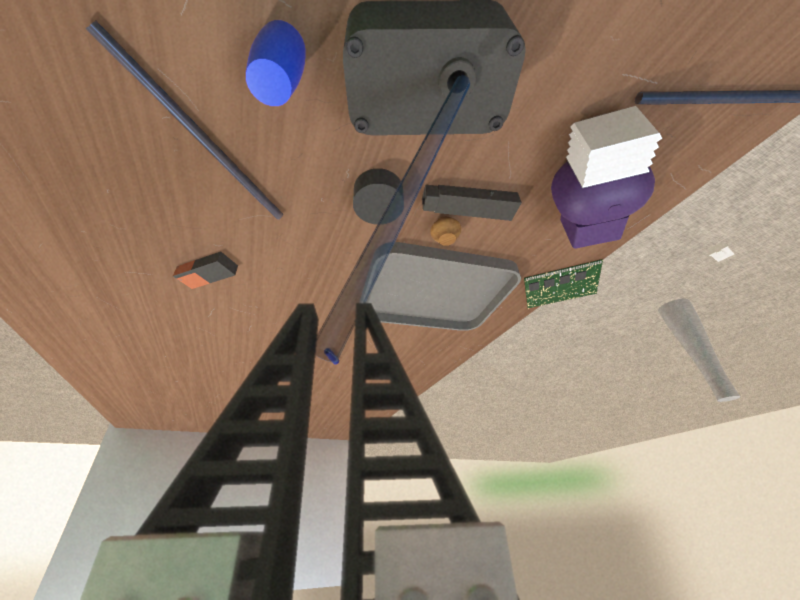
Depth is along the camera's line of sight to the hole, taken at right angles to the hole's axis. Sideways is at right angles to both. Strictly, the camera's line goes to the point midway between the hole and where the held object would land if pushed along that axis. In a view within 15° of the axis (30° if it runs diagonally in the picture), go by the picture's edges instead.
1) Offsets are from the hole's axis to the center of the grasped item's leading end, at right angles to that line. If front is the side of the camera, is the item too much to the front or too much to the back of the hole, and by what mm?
Too much to the front, 3.2 mm.
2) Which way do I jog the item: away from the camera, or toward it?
away
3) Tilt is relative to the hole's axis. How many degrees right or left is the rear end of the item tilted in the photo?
18.9° left.
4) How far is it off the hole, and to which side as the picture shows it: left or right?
1.6 mm to the right
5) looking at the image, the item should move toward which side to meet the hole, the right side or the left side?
the left side
